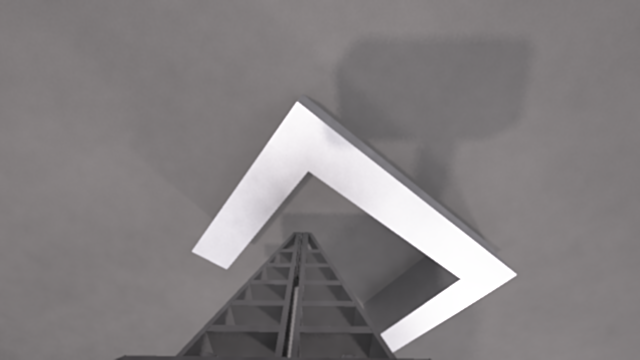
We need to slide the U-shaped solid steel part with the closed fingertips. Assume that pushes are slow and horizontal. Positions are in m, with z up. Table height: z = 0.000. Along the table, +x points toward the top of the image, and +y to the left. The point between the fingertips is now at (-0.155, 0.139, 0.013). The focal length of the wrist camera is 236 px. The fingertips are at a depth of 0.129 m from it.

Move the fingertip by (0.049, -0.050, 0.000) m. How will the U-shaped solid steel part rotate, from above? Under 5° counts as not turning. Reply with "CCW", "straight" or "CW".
CW

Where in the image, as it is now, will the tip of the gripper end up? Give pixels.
(409, 152)

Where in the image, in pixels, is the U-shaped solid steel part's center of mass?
(370, 231)
